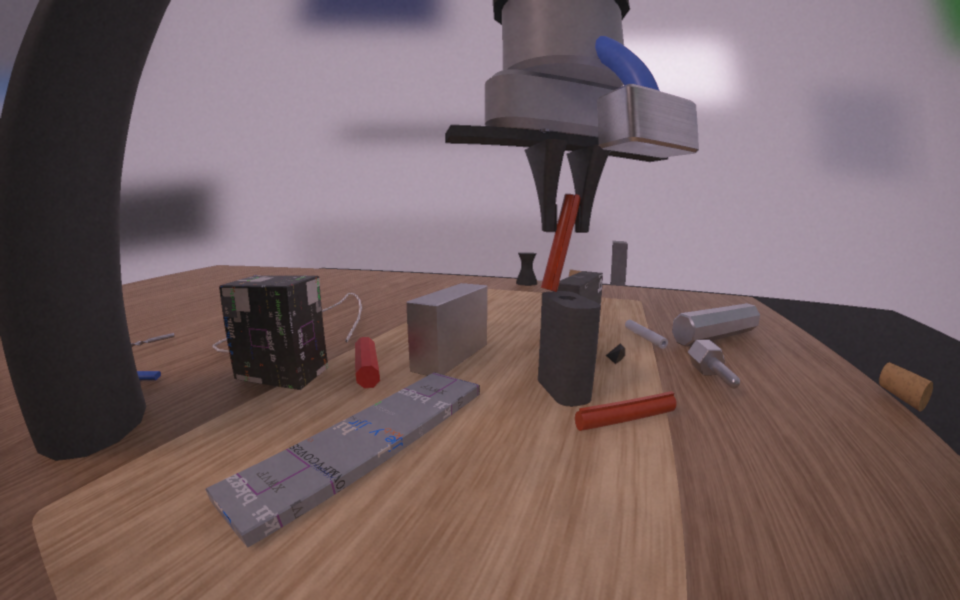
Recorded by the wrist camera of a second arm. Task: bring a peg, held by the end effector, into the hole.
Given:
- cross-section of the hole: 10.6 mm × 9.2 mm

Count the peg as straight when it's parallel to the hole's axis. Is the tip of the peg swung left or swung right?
It's swung left.
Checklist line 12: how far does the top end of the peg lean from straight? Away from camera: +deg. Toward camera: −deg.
13°
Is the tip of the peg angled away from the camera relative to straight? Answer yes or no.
no
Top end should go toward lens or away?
toward
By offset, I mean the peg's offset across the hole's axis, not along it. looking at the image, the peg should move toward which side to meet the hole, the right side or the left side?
the right side
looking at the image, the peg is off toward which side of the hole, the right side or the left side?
the left side
